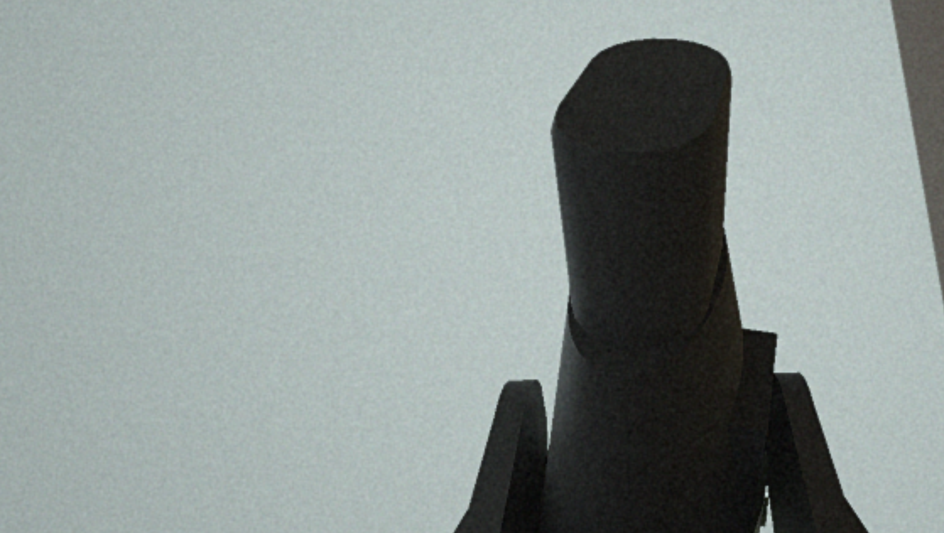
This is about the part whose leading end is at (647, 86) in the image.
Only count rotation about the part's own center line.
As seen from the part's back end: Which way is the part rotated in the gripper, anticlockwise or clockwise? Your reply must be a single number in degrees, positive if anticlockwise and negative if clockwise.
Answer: 13
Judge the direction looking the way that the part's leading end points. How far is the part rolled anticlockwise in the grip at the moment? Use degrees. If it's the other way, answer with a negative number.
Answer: 13
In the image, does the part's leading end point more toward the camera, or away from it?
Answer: Toward
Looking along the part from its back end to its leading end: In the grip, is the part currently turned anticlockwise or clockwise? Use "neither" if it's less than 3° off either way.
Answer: Anticlockwise
